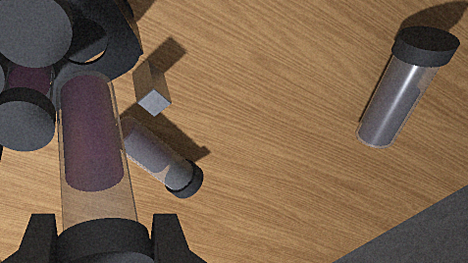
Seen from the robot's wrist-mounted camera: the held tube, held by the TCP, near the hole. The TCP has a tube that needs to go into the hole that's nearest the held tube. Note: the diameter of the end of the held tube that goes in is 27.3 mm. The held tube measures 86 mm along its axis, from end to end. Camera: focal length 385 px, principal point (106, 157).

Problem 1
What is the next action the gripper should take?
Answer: Swing the tube's rear end 4° left and 8° closer to the camera, pivoting on its tip. Move the tube 0.0011 m left. Then slide it straight in.
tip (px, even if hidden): (84, 91)
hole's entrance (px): (82, 42)
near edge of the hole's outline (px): (82, 18)
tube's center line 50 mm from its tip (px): (95, 180)
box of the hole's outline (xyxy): [56, 18, 107, 65]
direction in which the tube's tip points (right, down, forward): [-0.11, -0.80, 0.59]
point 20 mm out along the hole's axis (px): (82, 62)
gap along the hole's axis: 0.0458 m
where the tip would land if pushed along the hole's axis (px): (84, 42)
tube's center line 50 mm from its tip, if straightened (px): (85, 169)
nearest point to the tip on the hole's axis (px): (82, 91)
